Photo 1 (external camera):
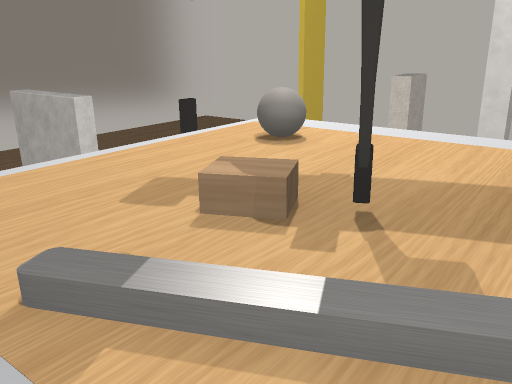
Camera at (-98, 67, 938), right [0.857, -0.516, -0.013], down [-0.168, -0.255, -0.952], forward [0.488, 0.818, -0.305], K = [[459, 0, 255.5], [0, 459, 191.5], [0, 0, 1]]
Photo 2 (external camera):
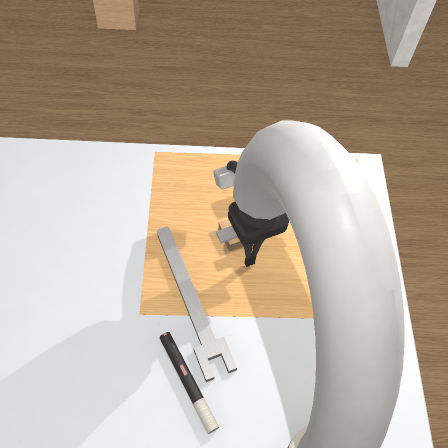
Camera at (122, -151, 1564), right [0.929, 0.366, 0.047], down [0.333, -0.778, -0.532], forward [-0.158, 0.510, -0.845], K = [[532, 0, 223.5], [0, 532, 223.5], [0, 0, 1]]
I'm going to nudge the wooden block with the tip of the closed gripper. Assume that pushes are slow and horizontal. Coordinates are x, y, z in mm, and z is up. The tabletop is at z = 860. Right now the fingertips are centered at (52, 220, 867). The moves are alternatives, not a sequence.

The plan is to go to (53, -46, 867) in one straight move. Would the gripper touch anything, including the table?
Yes

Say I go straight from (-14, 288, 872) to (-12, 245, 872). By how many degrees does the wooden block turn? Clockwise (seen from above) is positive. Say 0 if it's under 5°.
-31

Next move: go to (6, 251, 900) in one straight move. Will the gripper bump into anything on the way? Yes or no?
No

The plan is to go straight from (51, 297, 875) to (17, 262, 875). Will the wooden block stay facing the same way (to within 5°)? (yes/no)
yes

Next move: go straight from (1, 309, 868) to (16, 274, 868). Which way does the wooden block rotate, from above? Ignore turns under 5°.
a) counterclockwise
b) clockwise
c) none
b

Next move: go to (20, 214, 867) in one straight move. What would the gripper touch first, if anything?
Nothing

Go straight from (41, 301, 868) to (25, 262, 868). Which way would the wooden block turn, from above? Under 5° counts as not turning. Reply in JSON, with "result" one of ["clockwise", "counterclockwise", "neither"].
{"result": "clockwise"}

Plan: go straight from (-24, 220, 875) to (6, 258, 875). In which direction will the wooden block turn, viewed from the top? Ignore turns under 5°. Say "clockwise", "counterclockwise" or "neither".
clockwise

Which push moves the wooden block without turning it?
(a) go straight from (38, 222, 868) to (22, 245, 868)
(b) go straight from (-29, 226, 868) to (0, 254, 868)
(a)

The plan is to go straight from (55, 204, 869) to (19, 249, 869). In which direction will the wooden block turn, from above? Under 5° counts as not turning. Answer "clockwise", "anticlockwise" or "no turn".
no turn

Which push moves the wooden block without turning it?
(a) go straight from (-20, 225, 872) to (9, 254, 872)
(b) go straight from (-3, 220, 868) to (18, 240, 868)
(a)

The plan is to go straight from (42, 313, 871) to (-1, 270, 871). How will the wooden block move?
It slides, and turns counterclockwise by about 40° (seen from above).

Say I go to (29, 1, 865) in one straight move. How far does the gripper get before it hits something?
About 111 mm

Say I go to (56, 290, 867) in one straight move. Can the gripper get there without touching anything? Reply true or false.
true

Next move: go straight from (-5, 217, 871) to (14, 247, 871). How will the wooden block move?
It slides, and turns counterclockwise by about 15° (seen from above).
